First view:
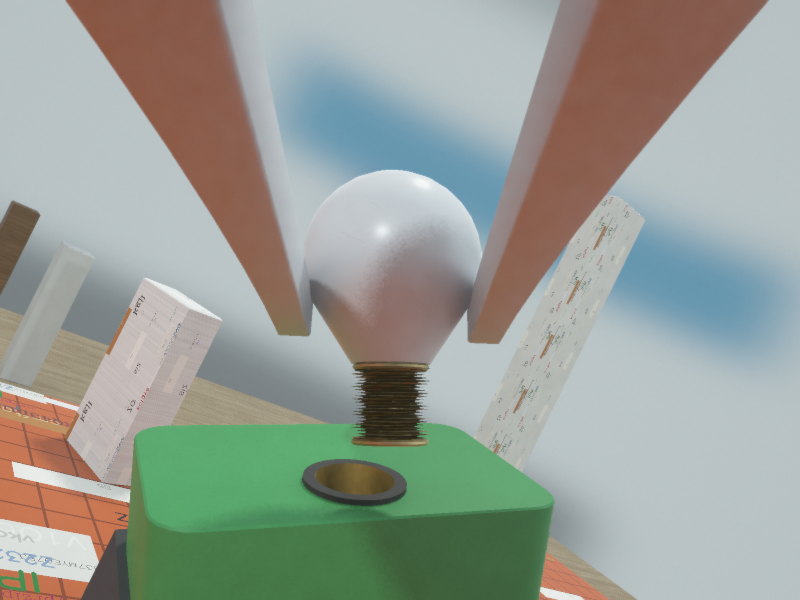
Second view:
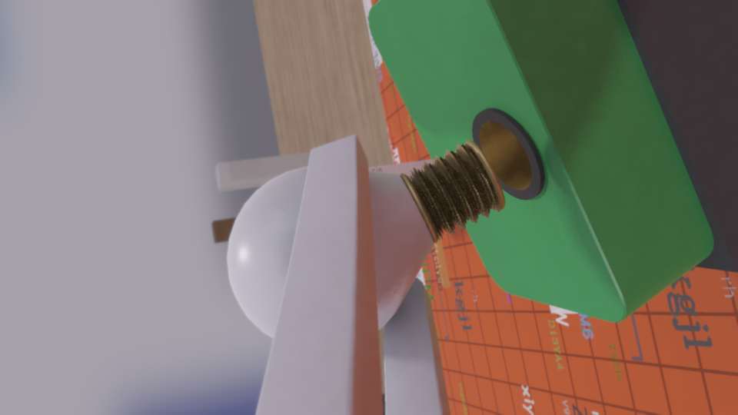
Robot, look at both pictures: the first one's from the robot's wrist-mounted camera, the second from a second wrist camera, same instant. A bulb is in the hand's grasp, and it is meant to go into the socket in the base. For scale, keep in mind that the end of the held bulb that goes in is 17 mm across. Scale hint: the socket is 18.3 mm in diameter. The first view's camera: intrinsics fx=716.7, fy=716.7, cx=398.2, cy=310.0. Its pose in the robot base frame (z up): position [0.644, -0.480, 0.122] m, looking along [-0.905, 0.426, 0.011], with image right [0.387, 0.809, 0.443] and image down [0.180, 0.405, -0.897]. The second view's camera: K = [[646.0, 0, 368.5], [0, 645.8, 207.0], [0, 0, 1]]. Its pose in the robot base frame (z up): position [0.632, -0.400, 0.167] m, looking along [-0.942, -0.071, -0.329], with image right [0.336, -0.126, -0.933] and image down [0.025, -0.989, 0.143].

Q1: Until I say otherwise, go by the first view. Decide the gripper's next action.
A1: Tilt the bulb's tail end 6 degrees right and 16 degrees to the near side, pivoting on its leading end. Move the bulb 6.6 mm left and 11.0 mm to the far side. Then guide it straight in.
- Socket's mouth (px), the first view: (355, 478)
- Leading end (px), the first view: (389, 444)
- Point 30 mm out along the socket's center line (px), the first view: (370, 350)
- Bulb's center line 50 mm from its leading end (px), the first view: (392, 213)
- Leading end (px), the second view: (487, 173)
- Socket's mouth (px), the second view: (504, 156)
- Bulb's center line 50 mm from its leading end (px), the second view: (276, 279)
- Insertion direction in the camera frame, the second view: [0.83, -0.49, 0.28]
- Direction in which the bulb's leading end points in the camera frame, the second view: [0.89, -0.45, -0.01]
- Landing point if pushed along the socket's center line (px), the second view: (532, 146)
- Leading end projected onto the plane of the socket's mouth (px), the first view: (382, 501)
